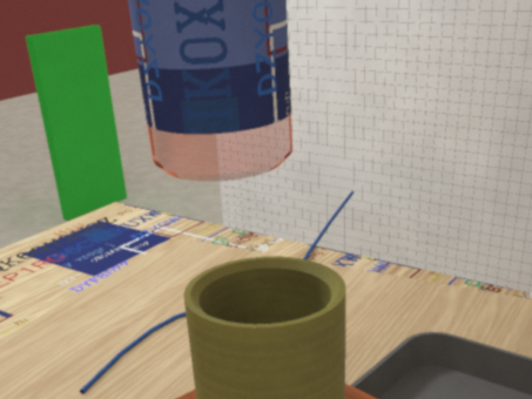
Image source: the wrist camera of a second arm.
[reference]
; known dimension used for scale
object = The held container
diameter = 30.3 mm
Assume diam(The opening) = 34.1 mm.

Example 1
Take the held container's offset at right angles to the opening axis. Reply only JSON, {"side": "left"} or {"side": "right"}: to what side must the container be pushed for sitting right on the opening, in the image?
{"side": "right"}
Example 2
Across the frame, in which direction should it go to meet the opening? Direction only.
right
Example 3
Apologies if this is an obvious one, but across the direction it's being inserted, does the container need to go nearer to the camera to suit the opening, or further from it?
further
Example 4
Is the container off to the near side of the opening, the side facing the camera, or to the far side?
near
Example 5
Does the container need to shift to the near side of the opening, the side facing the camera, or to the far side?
far
